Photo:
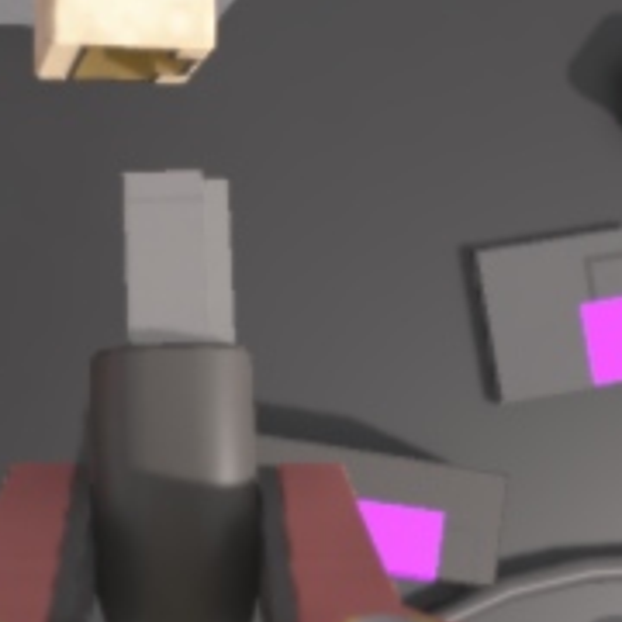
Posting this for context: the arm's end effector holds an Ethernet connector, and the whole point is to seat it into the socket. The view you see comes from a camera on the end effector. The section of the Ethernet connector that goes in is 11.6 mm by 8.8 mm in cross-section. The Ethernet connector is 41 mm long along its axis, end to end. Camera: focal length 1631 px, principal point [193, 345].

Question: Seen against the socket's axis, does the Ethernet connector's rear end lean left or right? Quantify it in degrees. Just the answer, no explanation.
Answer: 2 degrees right
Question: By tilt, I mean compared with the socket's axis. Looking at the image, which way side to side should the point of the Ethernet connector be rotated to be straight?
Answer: Right
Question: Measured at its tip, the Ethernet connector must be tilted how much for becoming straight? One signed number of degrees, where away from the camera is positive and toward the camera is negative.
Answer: -6°
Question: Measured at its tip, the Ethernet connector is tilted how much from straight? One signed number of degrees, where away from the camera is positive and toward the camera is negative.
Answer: +6°
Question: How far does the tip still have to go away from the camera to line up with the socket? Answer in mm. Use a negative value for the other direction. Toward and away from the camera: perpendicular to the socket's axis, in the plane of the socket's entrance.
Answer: -1.0
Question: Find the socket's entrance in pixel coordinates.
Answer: [120, 63]
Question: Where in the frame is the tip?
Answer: [164, 186]
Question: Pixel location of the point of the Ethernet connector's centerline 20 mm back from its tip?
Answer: [172, 414]
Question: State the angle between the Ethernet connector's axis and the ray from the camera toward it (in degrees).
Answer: 75
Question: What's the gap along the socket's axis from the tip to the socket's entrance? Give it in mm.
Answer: 10.6 mm
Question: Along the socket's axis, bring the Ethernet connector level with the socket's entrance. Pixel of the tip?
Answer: [164, 66]
